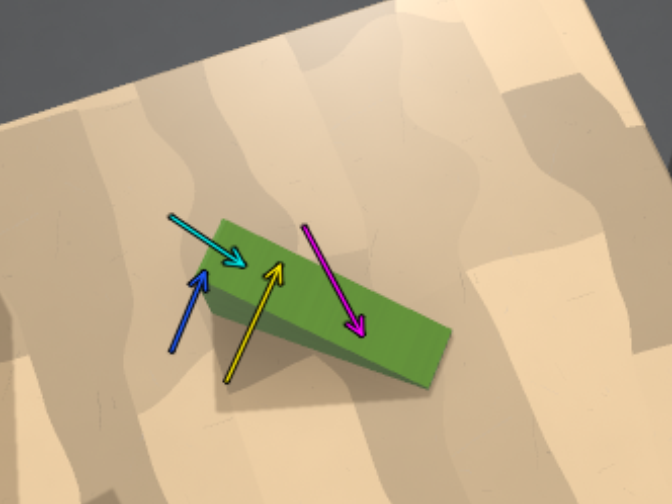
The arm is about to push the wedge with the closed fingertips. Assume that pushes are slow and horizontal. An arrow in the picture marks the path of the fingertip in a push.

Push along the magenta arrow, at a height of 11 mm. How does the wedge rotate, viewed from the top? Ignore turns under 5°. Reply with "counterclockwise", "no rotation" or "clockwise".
clockwise
